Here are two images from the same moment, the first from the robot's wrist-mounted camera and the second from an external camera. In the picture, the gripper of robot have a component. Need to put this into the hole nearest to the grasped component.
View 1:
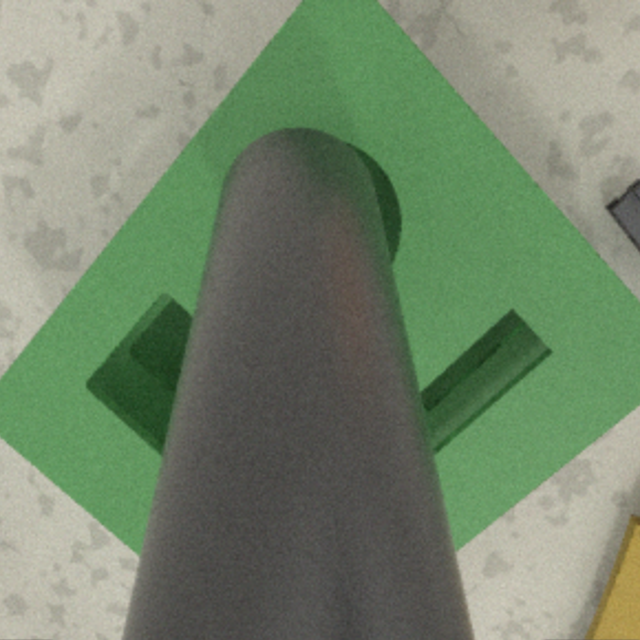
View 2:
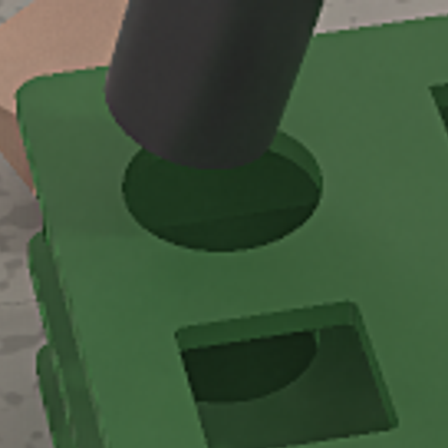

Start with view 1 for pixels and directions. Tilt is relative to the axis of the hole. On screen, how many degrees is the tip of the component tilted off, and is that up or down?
14.5°, up
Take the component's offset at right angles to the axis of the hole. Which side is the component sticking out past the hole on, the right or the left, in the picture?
left
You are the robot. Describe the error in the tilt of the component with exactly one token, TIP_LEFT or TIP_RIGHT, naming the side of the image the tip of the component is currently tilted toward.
TIP_LEFT
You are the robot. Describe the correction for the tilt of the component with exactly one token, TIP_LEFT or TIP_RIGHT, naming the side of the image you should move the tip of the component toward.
TIP_RIGHT
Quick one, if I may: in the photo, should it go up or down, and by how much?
Down, 4 mm
